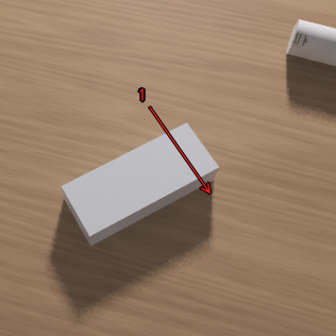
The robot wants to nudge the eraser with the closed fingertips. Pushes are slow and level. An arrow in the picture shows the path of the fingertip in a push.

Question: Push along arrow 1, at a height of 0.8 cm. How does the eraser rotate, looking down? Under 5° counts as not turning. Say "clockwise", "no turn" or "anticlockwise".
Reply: clockwise

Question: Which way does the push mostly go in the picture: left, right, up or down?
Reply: down

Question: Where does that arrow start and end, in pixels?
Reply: From (150, 107) to (209, 192)
